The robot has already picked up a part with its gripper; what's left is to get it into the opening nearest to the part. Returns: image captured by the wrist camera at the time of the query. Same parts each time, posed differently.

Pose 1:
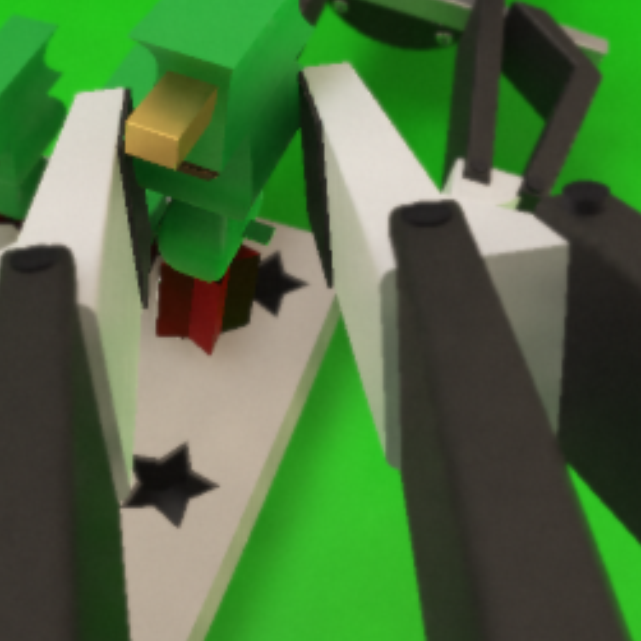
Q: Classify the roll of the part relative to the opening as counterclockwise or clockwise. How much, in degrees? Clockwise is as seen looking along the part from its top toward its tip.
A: 1° clockwise
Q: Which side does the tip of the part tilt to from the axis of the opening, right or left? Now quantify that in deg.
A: 5° left
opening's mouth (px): (166, 483)

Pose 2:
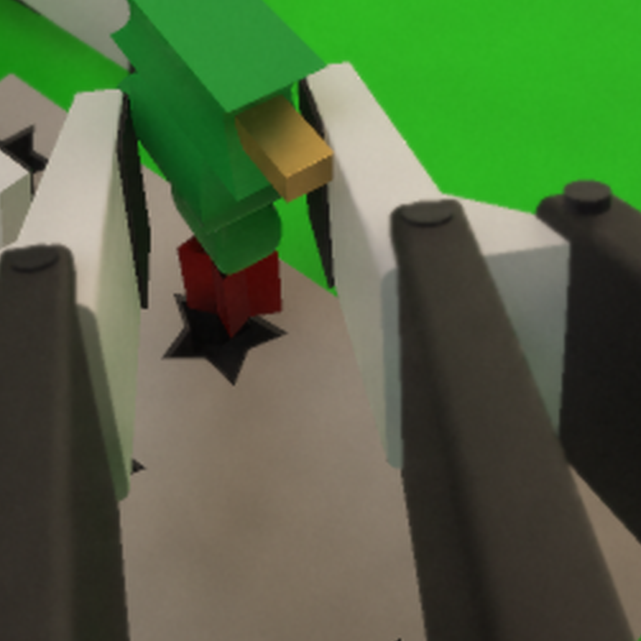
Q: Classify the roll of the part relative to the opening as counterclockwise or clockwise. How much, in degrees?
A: 17° clockwise
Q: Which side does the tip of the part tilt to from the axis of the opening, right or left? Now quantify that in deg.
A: 0°
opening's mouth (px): (221, 329)

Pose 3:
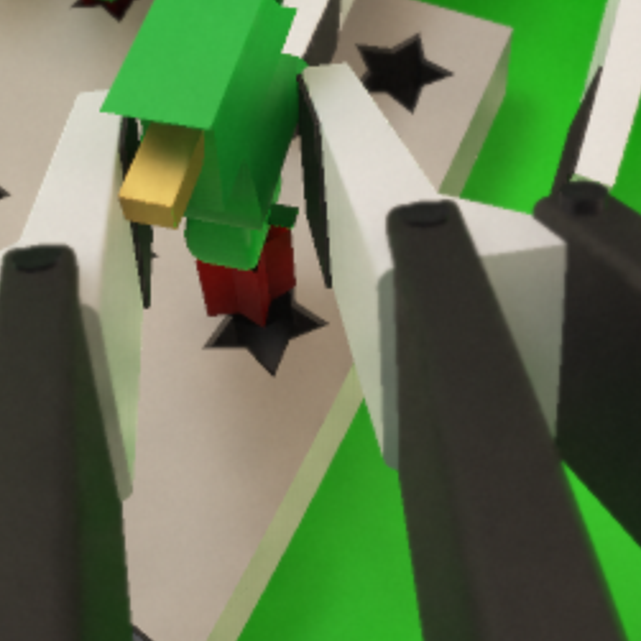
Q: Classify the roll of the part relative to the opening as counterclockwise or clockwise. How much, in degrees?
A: 12° counterclockwise
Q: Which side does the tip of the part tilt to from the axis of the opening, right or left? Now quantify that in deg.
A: 2° left
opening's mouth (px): (262, 318)

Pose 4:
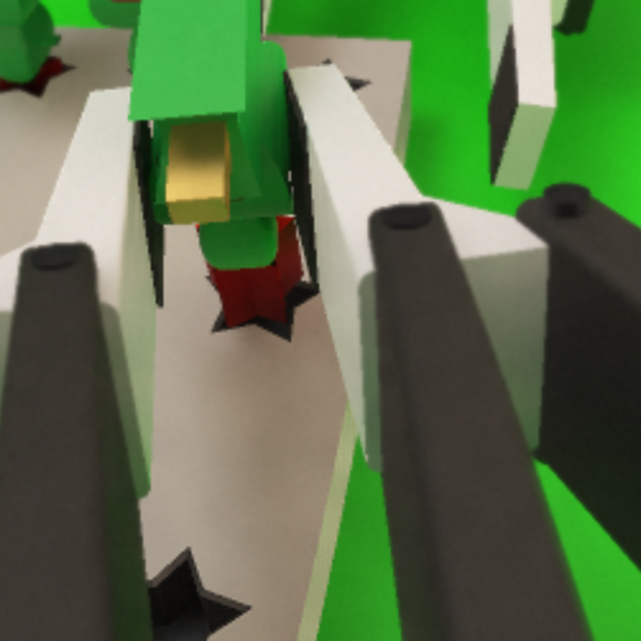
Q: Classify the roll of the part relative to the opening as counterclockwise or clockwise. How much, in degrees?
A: 11° counterclockwise
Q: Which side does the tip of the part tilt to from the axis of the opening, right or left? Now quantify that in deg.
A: 3° right
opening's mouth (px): (261, 296)

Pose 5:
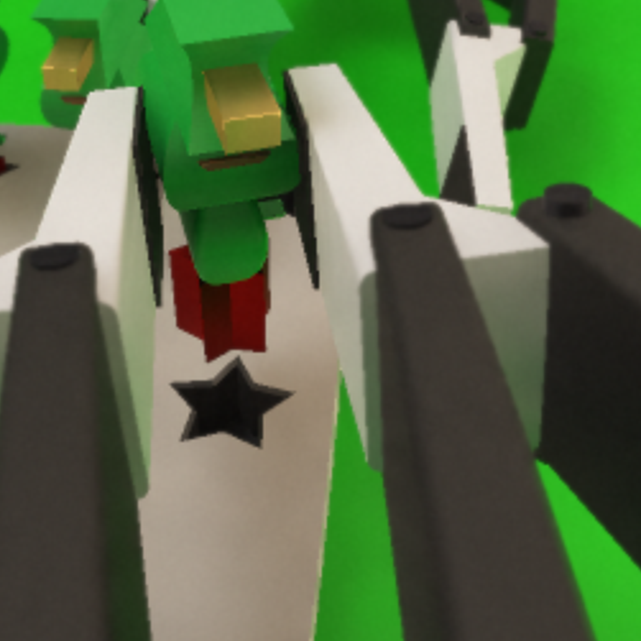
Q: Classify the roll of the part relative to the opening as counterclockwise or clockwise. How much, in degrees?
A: 21° counterclockwise
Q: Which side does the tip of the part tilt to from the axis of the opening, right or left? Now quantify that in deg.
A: 0°
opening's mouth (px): (228, 403)

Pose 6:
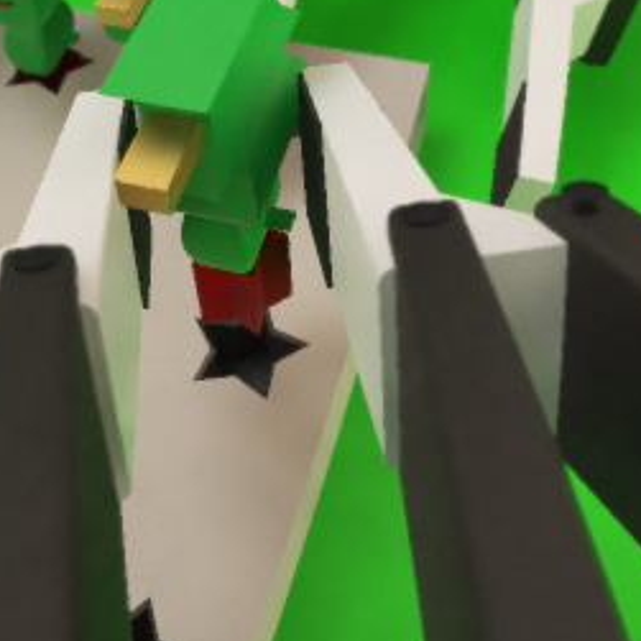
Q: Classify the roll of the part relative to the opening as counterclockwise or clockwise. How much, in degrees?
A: 0°
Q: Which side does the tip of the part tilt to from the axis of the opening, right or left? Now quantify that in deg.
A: 0°
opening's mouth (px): (245, 346)

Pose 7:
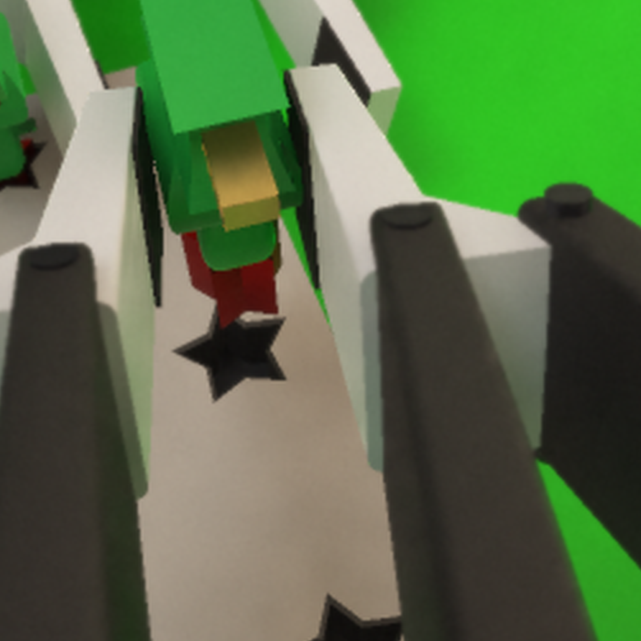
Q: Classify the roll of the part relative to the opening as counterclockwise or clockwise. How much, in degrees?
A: 4° clockwise
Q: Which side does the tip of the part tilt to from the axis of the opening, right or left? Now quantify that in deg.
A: 1° right
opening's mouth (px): (234, 349)

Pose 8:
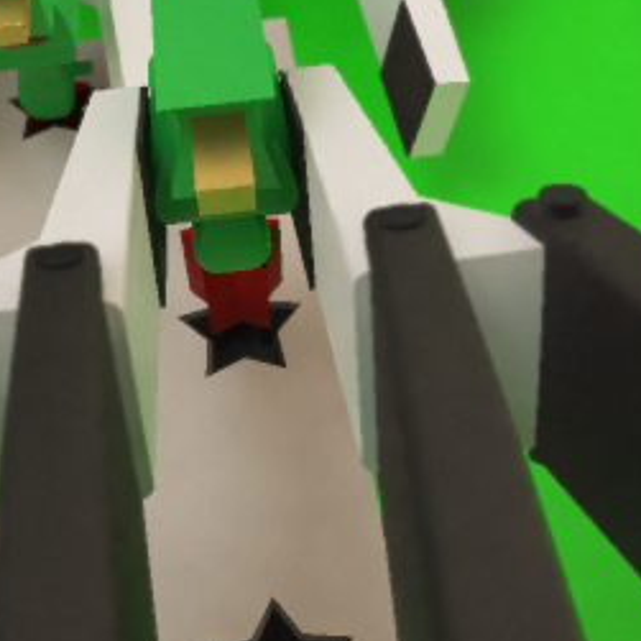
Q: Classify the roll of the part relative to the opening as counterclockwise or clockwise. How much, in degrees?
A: 0°
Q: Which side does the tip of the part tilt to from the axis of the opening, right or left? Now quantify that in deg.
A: 0°
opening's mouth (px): (241, 327)
